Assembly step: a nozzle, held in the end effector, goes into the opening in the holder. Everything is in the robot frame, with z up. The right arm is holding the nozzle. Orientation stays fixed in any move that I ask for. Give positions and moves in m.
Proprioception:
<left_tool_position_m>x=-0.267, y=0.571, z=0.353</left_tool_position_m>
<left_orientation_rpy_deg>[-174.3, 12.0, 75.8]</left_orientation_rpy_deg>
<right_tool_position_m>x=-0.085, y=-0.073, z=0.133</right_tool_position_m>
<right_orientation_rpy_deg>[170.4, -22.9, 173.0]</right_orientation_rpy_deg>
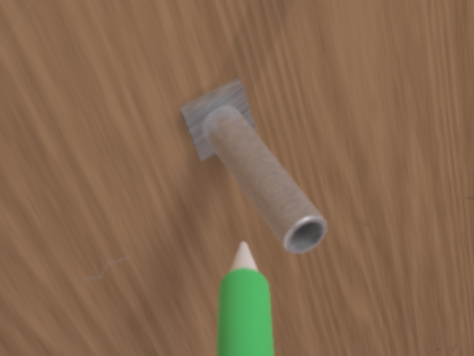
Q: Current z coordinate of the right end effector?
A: 0.133
